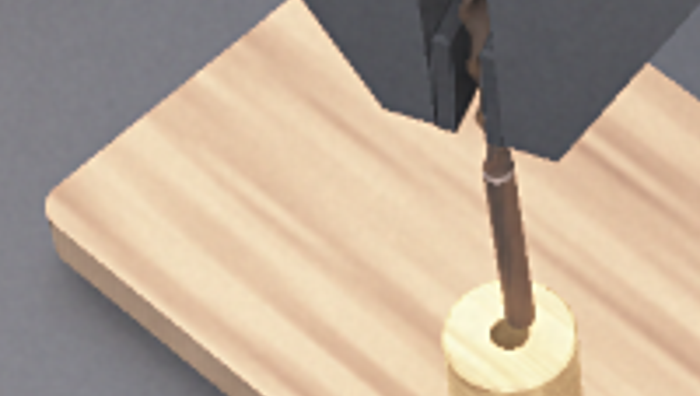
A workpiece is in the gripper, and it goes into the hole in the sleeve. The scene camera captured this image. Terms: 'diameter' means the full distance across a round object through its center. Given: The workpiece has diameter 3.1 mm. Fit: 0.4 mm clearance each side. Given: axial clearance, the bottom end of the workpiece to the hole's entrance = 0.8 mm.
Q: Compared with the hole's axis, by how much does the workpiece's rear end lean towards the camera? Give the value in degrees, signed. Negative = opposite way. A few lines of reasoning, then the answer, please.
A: Lower end at x=521, y=317
30 mm back along its center line: x=493, y=136
If it were straight, that would be at x=504, y=139
The difference has a component of 3.9 px further from the camera
At about 8.64 px/mm, that's 3.9 / 8.64 = 0.5 mm
Its rear end leans asin(0.5 / 30) = 1° that way, so its lower end points nearer to the camera
Answer: -1
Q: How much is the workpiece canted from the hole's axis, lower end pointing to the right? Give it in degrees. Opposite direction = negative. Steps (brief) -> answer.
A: Lower end at x=521, y=317
30 mm back along its center line: x=493, y=136
If it were straight, that would be at x=504, y=139
The difference has a component of 10.4 px to the left
At about 10.73 px/mm, that's 10.4 / 10.73 = 1.0 mm
Its rear end leans asin(1.0 / 30) = 2° that way, so its lower end points to the right
Answer: 2
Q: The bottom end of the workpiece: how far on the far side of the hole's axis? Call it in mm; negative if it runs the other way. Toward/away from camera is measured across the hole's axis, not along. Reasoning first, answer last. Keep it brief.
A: Lower end at x=521, y=317, hole at x=509, y=332
Gap along the axis ≈ 0.8 mm
Pushed straight in, it lands at x=521, y=322
Its miss has a component of 9.1 px further from the camera
Scale that way ≈ 8.35 px/mm
Offset = 9.1 / 8.35 = 1.1 mm
Answer: 1.1
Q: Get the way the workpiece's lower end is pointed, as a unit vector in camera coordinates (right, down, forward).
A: [0.02, 0.55, 0.83]
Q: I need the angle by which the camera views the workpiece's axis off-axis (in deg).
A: 35 deg
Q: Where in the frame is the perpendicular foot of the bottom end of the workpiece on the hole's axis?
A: x=509, y=328
